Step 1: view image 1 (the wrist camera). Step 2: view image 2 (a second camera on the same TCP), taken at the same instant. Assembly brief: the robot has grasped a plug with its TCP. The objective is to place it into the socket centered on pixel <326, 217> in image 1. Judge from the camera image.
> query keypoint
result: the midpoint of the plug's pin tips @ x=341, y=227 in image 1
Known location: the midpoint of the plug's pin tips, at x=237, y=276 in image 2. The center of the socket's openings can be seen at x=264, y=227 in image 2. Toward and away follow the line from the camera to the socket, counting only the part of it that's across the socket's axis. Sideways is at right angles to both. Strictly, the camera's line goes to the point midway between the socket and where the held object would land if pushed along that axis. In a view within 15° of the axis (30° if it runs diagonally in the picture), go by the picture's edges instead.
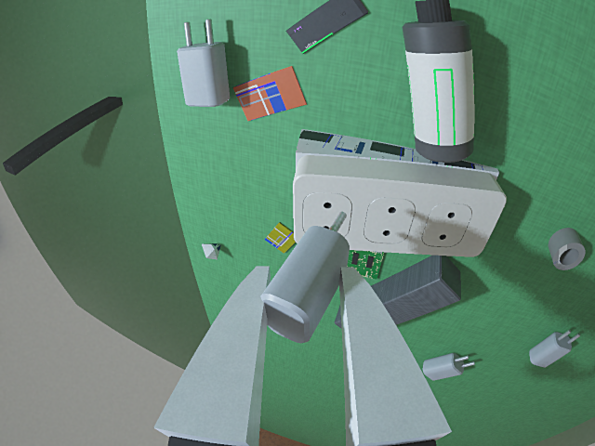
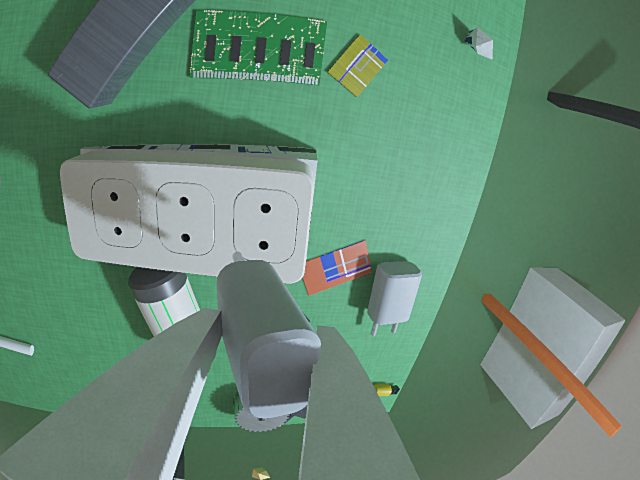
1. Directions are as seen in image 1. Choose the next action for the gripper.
Swing the plug's rear end 21° right and 3° toward the camera, pivoting on its tip. Move the plug 9.1 mm left and 13.3 mm away from the camera. Then guide it straight in.

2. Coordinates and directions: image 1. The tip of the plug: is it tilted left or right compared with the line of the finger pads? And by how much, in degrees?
26° right

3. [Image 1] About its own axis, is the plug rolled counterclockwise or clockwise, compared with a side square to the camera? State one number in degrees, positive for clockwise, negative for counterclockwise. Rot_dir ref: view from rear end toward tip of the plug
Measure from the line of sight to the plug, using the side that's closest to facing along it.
-17
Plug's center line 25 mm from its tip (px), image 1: x=322, y=259
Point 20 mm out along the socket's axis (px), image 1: x=325, y=239
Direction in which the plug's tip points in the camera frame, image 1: [0.47, -0.63, 0.62]
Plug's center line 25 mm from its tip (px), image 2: x=249, y=307
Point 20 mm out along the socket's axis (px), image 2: x=258, y=246
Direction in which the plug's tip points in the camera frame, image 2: [-0.39, -0.37, 0.84]
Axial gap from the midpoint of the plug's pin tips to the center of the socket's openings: 23.4 mm
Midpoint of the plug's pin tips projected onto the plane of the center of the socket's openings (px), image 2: x=246, y=251
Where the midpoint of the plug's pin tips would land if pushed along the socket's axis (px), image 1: x=342, y=201

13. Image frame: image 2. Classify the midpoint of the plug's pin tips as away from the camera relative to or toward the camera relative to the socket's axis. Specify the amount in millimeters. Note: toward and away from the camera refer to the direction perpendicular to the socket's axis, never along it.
15.3 mm away

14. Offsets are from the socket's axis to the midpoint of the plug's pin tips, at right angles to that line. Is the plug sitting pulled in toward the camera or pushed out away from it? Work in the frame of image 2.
Pushed out away from the camera, 15.3 mm.
